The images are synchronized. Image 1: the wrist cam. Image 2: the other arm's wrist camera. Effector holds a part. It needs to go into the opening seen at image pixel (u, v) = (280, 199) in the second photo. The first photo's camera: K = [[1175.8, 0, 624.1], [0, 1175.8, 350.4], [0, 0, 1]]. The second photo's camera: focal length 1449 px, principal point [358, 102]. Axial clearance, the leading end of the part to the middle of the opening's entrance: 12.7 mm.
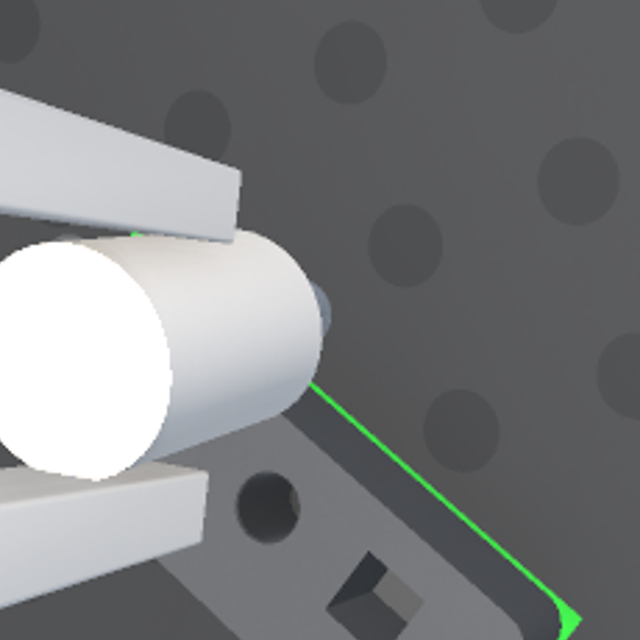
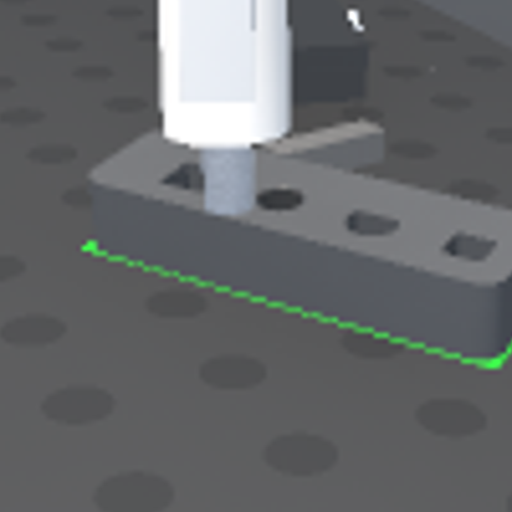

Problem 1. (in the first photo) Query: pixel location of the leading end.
[301, 312]
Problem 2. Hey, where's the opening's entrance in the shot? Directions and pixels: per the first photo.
[267, 507]
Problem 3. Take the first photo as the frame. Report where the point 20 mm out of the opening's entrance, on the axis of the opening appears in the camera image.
[173, 526]
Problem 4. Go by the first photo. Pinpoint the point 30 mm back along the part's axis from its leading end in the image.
[133, 348]
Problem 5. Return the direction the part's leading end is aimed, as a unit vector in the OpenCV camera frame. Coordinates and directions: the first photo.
[0.26, -0.15, 0.95]
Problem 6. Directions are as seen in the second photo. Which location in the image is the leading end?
[229, 207]
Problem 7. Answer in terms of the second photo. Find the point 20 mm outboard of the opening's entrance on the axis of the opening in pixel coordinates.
[278, 102]
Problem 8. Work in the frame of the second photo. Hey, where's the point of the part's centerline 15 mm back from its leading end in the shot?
[226, 121]
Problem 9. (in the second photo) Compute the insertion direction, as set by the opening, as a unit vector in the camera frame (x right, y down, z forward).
[0.00, 0.91, 0.42]
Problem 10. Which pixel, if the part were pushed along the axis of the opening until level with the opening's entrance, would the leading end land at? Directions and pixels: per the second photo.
[232, 272]
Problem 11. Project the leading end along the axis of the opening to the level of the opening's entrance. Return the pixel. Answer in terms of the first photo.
[351, 317]
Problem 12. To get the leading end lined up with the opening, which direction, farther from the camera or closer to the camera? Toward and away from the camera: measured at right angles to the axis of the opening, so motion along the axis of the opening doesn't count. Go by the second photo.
farther
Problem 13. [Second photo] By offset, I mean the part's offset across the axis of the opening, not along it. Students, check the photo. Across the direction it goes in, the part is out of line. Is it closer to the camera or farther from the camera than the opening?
Closer
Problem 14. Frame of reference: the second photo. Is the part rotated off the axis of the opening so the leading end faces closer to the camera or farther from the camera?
closer
